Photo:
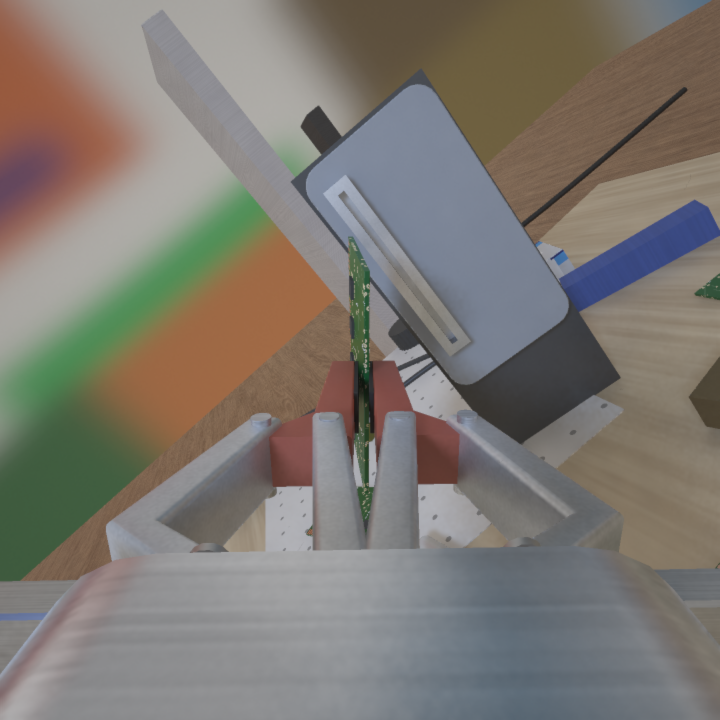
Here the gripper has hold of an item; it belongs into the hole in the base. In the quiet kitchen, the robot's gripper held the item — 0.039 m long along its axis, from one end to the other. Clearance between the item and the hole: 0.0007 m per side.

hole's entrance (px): (401, 272)
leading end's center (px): (351, 340)
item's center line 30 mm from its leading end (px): (362, 380)
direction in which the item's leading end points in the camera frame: [-0.14, -0.46, 0.88]
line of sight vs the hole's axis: 12 deg
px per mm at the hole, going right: 2.4
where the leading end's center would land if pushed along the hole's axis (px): (350, 320)
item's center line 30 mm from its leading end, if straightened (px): (354, 370)

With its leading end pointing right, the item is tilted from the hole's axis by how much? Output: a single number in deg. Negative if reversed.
-5

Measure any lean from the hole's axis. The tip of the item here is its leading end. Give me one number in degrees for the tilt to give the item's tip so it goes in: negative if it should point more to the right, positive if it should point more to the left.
-5°

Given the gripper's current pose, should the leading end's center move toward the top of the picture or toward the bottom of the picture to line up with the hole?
up

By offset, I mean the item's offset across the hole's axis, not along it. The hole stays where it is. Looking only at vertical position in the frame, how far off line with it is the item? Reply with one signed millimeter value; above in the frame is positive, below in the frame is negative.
-20.4 mm

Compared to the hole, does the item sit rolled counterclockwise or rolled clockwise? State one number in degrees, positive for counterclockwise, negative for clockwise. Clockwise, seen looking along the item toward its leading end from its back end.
-38

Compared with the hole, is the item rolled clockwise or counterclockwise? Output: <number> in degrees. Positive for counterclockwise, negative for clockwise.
-38

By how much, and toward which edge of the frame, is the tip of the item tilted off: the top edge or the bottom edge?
7° toward the top edge

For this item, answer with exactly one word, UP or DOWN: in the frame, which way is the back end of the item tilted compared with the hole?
DOWN

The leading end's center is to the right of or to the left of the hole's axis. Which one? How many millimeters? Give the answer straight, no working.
left, 21.5 mm

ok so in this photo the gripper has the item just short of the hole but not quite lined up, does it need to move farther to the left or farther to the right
farther to the right
